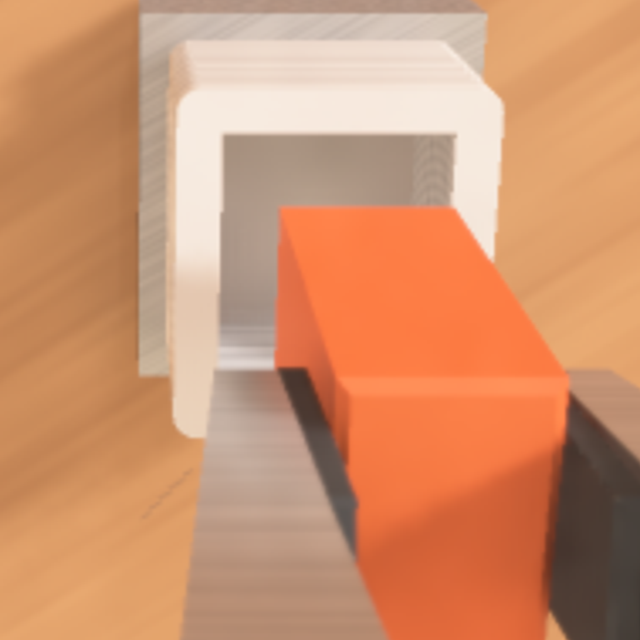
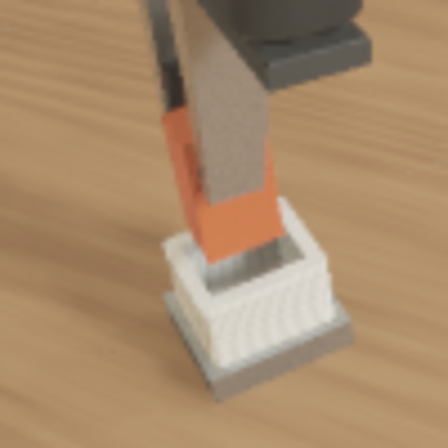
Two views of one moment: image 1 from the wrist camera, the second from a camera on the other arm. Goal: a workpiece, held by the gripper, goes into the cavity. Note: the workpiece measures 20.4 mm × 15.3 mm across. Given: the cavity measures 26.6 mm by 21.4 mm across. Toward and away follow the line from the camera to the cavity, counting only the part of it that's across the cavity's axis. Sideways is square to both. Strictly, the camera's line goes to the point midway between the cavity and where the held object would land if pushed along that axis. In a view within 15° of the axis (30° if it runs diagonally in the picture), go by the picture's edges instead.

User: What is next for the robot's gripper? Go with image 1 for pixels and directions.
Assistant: It's lined up and straight, so push it straight in.
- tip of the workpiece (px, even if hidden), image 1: (360, 312)
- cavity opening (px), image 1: (333, 269)
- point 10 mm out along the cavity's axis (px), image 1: (348, 308)
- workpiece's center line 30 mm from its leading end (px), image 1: (423, 466)
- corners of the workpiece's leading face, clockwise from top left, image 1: (288, 214), (442, 214), (430, 407), (282, 407)
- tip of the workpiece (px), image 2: (235, 233)
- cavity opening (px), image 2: (242, 251)
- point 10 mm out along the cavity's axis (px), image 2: (237, 223)
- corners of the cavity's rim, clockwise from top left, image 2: (180, 245), (272, 208), (306, 257), (211, 297)
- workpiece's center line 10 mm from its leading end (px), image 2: (229, 204)
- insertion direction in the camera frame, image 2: [0.05, 0.69, 0.72]
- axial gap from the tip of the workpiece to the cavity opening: 8 mm
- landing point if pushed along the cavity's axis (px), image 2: (240, 256)
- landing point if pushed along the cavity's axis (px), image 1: (347, 281)
